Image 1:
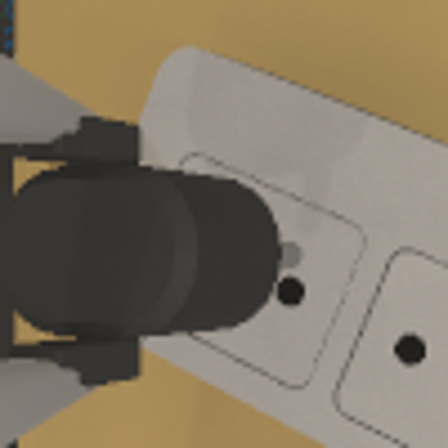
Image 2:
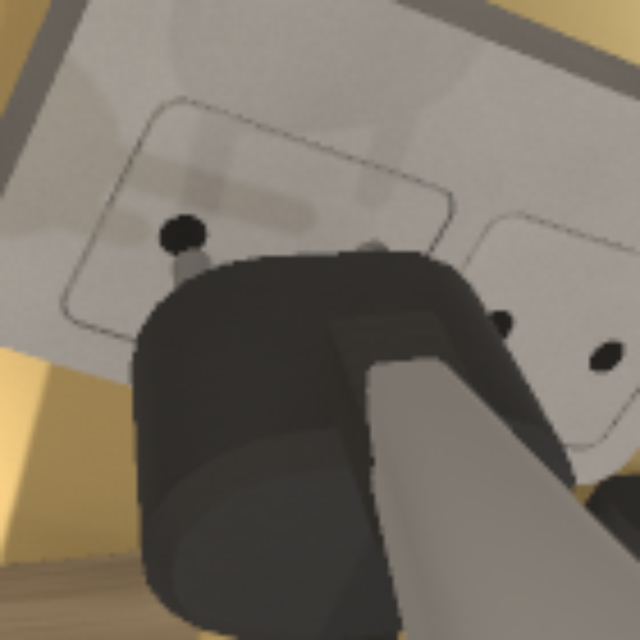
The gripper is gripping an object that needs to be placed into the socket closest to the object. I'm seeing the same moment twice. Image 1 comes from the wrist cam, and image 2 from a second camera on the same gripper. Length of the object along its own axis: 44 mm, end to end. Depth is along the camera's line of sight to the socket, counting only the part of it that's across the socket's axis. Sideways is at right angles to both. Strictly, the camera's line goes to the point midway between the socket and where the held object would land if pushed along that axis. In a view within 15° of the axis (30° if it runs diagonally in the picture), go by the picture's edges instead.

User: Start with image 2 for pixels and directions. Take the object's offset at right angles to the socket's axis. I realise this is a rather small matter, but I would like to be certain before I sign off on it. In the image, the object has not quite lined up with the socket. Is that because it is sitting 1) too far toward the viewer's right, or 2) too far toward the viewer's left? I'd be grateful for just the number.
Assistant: 1
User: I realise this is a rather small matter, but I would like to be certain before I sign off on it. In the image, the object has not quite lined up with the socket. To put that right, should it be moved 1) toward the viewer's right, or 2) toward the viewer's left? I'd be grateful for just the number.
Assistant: 2
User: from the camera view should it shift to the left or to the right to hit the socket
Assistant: to the left
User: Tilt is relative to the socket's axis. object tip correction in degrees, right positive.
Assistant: -2
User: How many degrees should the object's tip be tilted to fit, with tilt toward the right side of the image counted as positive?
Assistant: -2°
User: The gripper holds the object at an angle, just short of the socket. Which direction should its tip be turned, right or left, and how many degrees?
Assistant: Left, 2 degrees
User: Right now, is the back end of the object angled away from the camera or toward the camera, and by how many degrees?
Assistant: Toward the camera, 2 degrees
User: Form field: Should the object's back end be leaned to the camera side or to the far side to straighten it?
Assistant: The back end should be leaned 2° to the far side.
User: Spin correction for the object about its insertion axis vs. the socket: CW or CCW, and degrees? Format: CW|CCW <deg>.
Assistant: CW 23
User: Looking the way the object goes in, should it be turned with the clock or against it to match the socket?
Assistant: With it
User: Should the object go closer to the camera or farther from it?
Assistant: Farther
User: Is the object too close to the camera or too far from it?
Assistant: Too close
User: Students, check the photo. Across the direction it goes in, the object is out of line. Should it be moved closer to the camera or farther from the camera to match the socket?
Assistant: Farther
